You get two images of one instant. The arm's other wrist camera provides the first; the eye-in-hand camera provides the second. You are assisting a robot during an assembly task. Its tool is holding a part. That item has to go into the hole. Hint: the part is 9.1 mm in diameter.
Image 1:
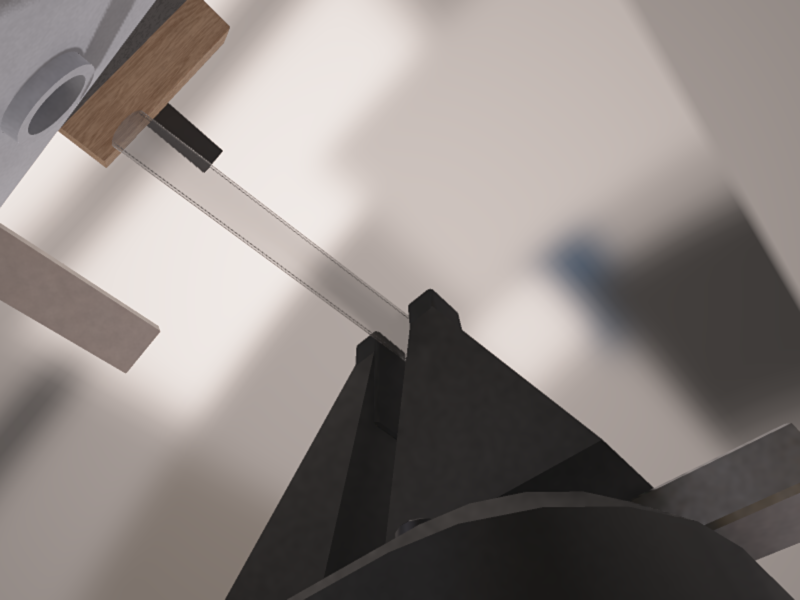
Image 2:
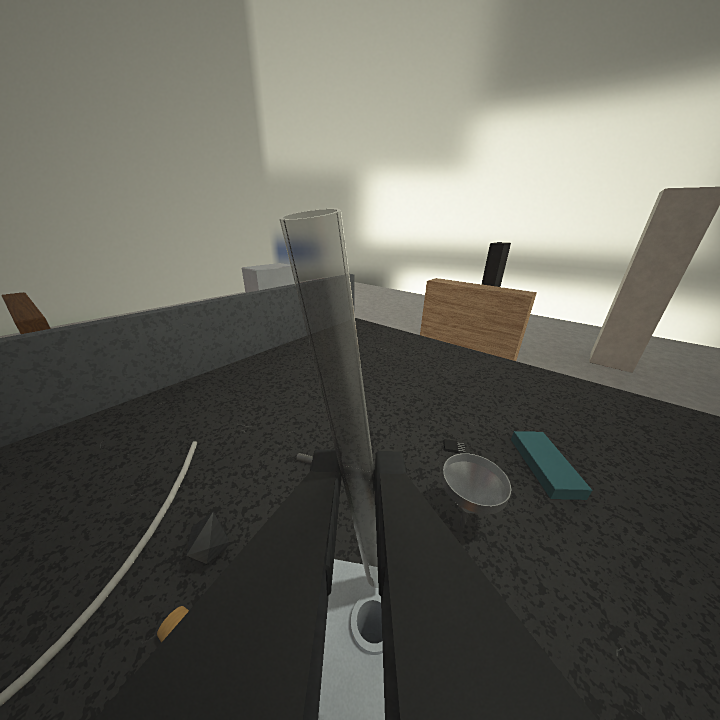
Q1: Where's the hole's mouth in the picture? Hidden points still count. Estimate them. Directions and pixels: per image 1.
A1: (57,105)

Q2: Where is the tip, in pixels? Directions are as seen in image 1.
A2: (128,129)

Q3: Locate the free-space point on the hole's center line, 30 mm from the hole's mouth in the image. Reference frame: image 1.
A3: (206,221)

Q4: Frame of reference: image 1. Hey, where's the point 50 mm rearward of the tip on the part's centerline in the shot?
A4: (328,279)

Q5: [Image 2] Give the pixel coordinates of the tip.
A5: (376,574)

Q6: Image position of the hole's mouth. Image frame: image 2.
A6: (373,620)

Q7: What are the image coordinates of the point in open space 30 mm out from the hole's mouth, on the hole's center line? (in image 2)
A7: (377,579)

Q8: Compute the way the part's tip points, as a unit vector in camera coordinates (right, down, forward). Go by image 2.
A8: [0.11, 0.82, 0.56]

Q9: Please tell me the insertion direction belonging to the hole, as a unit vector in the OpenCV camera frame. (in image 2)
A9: [-0.02, 0.89, 0.45]

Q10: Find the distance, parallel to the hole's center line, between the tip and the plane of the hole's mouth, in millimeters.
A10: 8 mm

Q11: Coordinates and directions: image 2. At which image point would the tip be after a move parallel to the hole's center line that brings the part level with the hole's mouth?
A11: (375,585)

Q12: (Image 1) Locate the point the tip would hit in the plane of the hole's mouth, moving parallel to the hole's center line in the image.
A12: (88,96)

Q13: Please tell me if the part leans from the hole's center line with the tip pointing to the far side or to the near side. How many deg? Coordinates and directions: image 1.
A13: Far side, 11 degrees

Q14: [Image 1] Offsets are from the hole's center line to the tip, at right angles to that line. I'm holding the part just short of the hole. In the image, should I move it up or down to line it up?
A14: down

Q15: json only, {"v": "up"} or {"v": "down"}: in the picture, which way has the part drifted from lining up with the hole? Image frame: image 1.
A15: {"v": "up"}

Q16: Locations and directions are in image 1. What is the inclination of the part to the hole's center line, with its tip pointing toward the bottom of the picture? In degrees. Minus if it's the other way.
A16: 2

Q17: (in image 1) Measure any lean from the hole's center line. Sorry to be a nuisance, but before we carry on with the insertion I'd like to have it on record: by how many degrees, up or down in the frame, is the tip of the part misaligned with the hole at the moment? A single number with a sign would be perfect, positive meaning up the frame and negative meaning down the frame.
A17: -2°

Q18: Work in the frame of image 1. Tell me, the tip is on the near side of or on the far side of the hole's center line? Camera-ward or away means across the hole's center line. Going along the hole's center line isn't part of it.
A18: Far side

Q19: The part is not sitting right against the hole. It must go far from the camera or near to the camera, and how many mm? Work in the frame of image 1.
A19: Near to the camera, by 11 mm.
